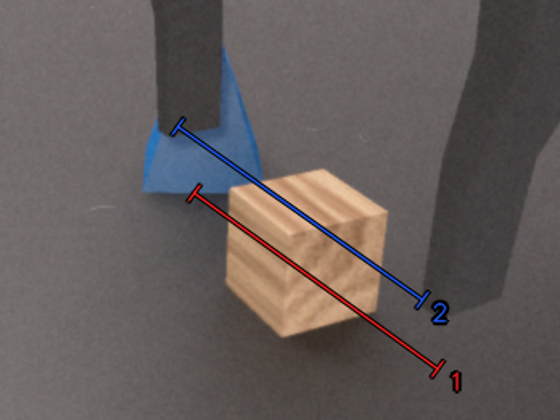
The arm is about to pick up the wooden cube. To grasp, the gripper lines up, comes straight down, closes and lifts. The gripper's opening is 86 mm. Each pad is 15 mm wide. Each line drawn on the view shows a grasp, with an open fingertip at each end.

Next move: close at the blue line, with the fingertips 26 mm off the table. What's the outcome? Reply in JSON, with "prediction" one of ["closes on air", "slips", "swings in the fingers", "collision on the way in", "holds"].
{"prediction": "closes on air"}
